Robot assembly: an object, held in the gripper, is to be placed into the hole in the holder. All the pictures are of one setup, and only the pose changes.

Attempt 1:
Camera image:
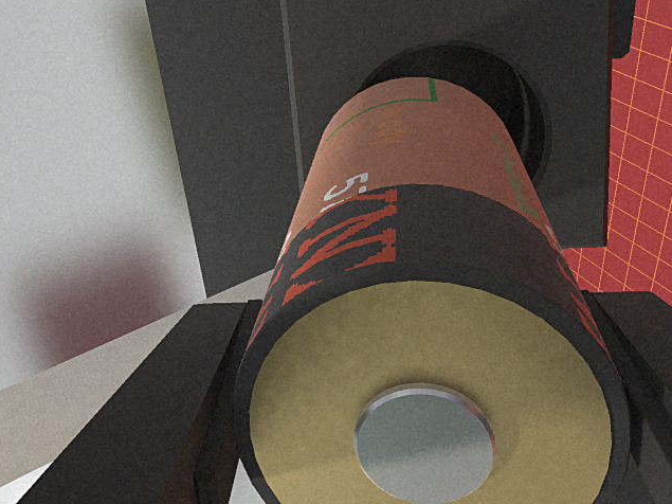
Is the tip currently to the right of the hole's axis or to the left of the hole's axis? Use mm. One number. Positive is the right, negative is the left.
-6.3
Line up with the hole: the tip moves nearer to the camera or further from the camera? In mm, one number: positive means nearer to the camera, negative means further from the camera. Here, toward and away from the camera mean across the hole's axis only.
2.0
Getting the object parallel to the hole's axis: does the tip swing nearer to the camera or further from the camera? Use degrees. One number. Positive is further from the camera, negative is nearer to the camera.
0
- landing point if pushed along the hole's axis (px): [412, 159]
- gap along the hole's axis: 6.8 mm

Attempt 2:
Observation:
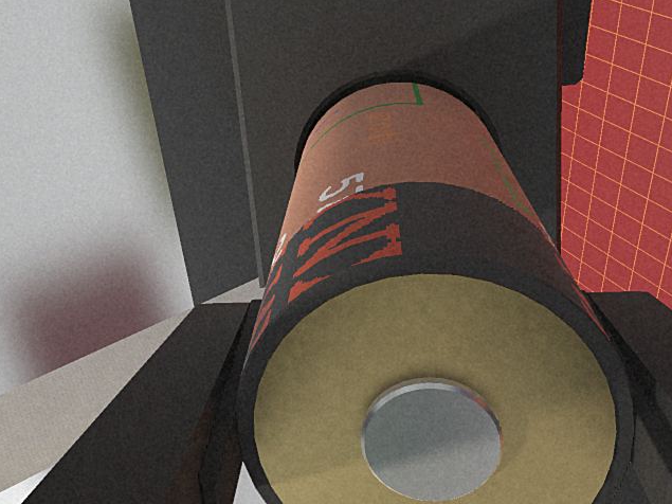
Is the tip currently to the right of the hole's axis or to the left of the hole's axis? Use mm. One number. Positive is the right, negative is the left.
0.0
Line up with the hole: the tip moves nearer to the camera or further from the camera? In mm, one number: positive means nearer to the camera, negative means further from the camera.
0.0
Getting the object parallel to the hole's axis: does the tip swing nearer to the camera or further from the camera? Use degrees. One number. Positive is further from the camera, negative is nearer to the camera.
0
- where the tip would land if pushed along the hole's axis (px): [397, 171]
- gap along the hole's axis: 3.3 mm

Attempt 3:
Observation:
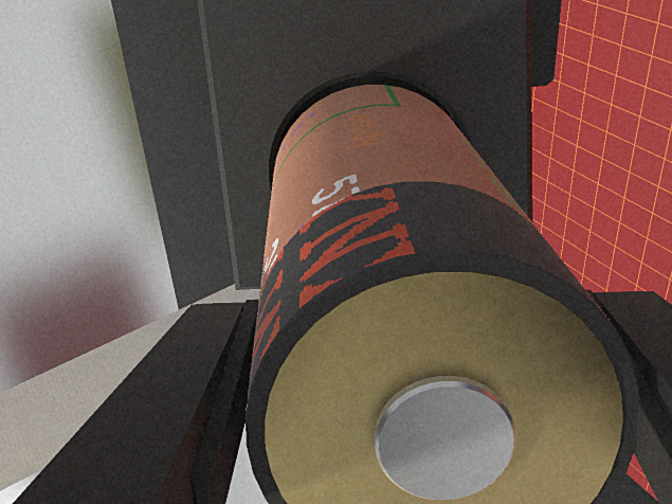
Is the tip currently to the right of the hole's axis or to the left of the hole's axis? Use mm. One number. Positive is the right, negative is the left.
0.1
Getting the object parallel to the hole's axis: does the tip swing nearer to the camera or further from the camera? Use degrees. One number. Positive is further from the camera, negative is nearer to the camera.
0
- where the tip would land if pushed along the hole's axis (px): [371, 172]
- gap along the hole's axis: 3.8 mm
